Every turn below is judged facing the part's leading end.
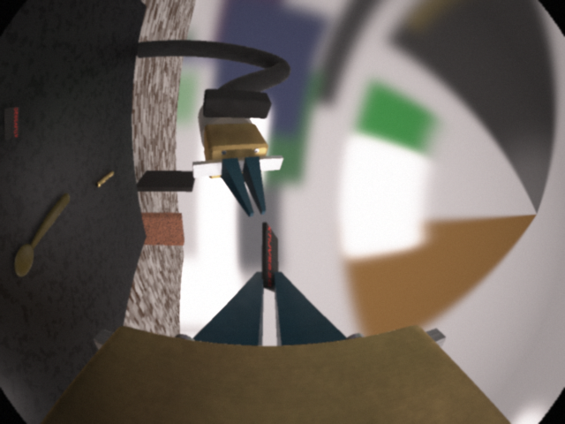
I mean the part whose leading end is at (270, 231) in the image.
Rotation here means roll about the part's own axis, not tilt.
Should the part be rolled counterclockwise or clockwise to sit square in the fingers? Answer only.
counterclockwise
